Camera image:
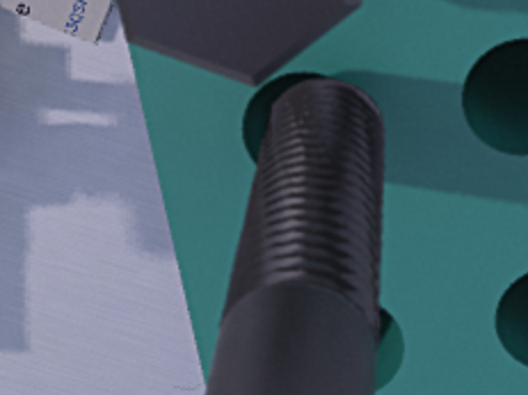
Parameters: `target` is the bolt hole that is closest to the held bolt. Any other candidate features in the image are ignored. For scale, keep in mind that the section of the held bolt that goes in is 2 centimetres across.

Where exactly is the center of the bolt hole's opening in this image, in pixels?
(304, 130)
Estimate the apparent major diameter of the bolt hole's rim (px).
125
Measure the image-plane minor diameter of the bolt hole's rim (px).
115
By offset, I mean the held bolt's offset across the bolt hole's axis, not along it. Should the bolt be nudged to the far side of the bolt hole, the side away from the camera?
Yes
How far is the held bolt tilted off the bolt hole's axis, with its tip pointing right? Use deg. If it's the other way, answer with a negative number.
1
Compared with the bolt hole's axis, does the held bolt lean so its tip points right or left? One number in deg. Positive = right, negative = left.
1
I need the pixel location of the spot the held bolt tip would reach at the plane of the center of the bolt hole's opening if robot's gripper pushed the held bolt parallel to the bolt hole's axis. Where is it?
(326, 121)
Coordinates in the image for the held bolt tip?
(325, 130)
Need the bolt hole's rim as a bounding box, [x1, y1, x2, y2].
[241, 71, 366, 187]
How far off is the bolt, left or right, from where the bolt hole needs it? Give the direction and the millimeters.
3.6 mm right
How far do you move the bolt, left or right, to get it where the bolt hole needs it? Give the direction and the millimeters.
3.6 mm left
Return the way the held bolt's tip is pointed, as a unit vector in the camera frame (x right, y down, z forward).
[0.05, -0.36, 0.93]
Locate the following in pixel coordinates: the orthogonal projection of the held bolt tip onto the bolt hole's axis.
(302, 139)
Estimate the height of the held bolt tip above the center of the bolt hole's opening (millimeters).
4.0
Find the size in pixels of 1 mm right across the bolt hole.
6.0
